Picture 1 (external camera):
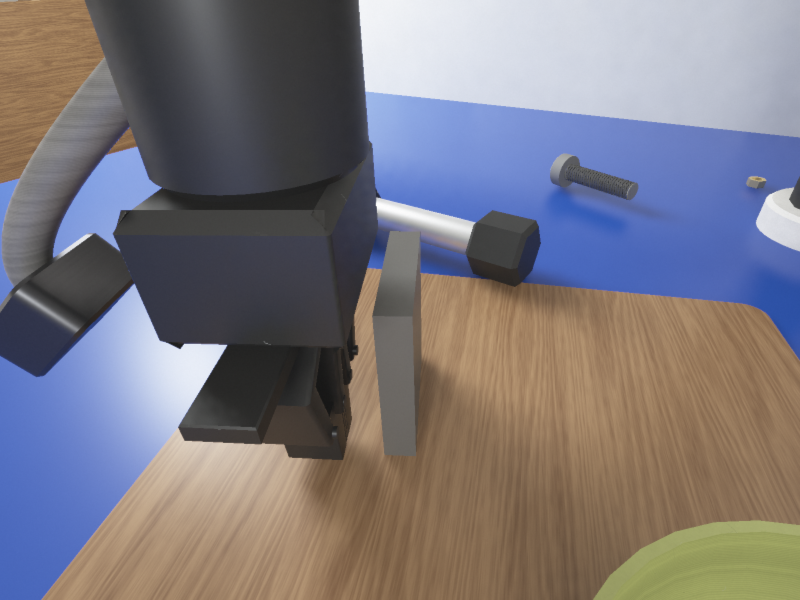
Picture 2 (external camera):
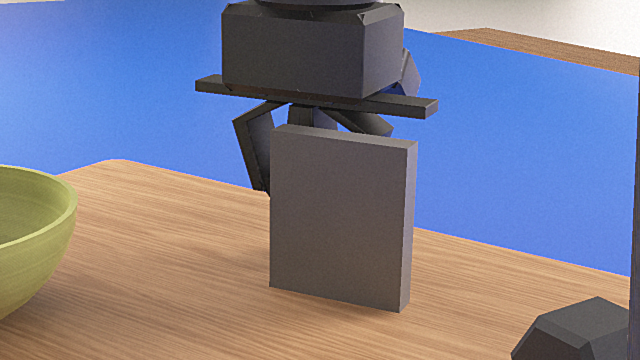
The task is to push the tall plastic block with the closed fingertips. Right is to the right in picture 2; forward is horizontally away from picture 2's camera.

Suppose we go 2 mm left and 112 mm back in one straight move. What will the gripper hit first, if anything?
The tall plastic block
